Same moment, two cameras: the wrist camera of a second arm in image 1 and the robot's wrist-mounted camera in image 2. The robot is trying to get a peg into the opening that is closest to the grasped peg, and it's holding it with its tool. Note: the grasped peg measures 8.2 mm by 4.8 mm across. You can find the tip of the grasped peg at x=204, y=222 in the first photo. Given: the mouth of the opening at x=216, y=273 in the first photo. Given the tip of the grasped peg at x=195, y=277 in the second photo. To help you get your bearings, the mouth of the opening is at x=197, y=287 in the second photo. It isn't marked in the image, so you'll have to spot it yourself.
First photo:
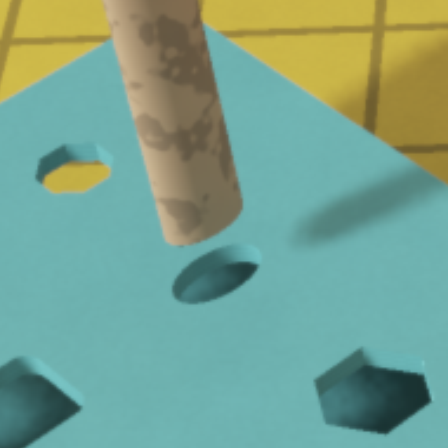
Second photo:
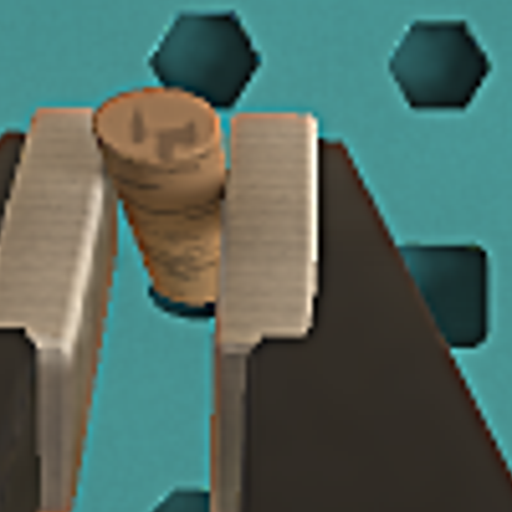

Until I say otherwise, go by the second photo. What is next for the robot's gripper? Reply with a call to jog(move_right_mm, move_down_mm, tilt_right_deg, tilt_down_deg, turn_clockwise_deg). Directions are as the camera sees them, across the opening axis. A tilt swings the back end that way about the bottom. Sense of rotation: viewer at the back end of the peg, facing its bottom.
jog(0.0, 0.1, 0, 0, 0)
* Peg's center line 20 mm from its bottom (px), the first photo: x=161, y=42
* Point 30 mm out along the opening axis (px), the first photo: x=152, y=7
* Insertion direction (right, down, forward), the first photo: [0.02, 0.66, 0.75]
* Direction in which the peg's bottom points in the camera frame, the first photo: [0.03, 0.66, 0.75]
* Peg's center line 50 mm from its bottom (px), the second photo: x=172, y=189
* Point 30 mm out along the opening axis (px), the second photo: x=186, y=239
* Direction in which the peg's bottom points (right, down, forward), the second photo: [0.03, 0.29, 0.96]
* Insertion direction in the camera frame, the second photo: [0.03, 0.30, 0.95]
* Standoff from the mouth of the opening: 6.4 mm
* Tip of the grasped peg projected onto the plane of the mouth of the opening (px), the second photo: x=197, y=287
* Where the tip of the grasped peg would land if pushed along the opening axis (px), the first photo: x=217, y=273
